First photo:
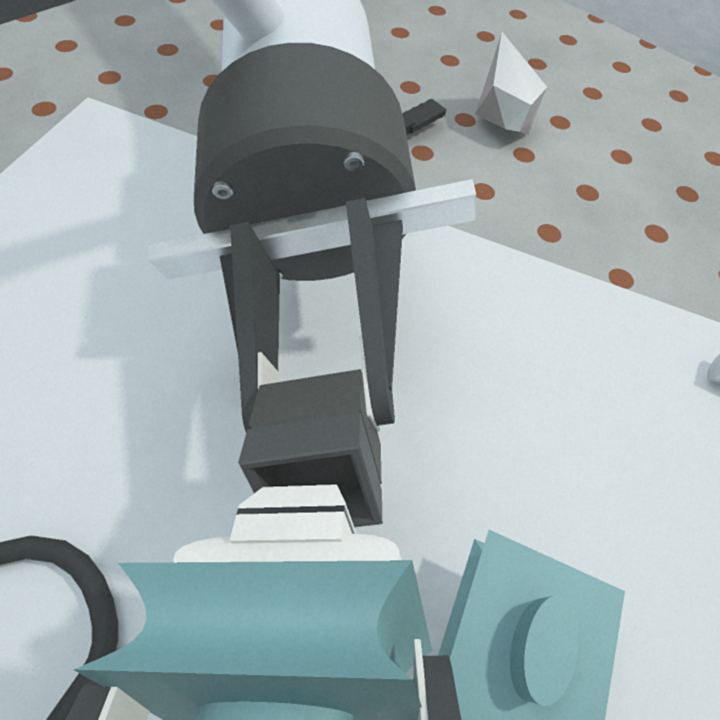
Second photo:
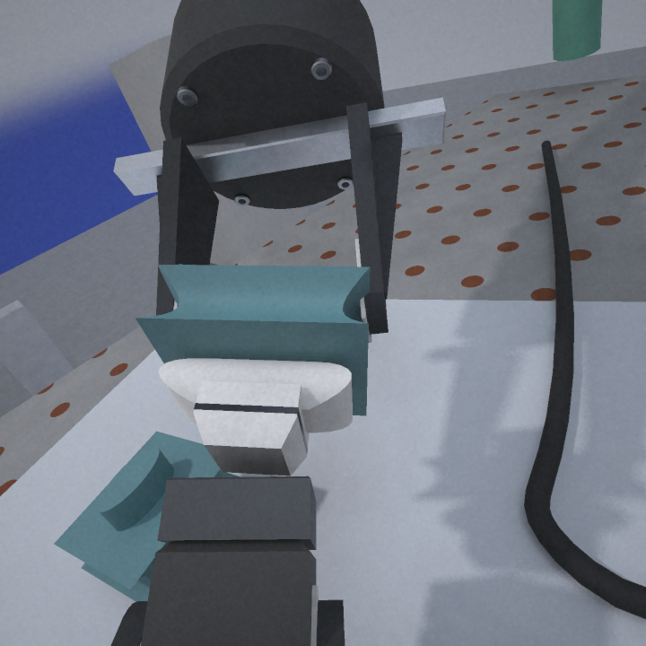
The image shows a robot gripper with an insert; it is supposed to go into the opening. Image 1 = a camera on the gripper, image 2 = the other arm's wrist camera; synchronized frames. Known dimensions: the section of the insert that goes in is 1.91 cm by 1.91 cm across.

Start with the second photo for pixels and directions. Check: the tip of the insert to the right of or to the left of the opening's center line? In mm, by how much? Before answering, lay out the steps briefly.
Tip at [249, 461], opening at [250, 489]
Gap along the axis ≈ 4.7 mm
Pushed straight in, it lands at [247, 486]
Its miss has a component of 2.9 px left
Scale that way ≈ 5.39 px/mm
Offset = 2.9 / 5.39 = 0.5 mm
=> Left, 0.5 mm
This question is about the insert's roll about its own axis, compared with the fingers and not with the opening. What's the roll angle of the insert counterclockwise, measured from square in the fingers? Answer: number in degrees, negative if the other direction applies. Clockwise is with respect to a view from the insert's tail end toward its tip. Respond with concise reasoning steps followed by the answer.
Across its tip, its midline runs from [213, 459] to [286, 463]
Square in the fingers, that would run from [215, 461] to [285, 461]
So it's rolled about 7° counterclockwise
=> +7
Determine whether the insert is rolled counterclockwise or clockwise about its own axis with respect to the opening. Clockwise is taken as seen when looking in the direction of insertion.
Clockwise
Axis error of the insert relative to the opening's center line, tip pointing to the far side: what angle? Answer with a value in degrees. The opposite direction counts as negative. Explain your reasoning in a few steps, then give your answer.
Tip at [249, 461]
30 mm back along its center line: [272, 333]
If it were straight, that would be at [259, 324]
The difference has a component of 7.1 px to the far side
At about 2.15 px/mm, that's 7.1 / 2.15 = 3.3 mm
Its tail end leans asin(3.3 / 30) = 6° that way, so its tip points to the near side
=> -6
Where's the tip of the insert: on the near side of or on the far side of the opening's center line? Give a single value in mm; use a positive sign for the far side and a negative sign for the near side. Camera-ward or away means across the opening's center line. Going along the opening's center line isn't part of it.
-2.7
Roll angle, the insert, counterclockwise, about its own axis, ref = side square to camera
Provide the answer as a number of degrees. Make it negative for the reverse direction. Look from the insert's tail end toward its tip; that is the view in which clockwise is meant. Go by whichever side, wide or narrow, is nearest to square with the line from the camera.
-15
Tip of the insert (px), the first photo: [308, 506]
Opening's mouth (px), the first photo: [313, 496]
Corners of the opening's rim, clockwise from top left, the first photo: [252, 470], [350, 457], [370, 520], [282, 530]
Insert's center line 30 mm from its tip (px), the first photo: [280, 685]
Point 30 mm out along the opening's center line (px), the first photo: [296, 650]
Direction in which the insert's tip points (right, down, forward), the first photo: [0.07, -0.69, 0.72]
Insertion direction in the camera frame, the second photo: [0.01, 0.87, -0.50]
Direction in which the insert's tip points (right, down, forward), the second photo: [-0.08, 0.79, -0.60]
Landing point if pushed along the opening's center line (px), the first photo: [310, 487]
